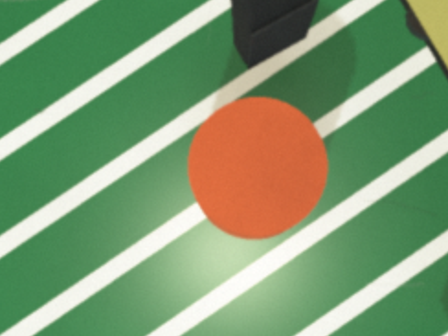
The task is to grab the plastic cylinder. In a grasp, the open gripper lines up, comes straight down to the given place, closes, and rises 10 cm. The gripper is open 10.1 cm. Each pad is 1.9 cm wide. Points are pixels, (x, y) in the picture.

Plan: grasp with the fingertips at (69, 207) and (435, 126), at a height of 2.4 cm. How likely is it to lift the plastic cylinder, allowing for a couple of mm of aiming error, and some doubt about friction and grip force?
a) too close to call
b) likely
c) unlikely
a
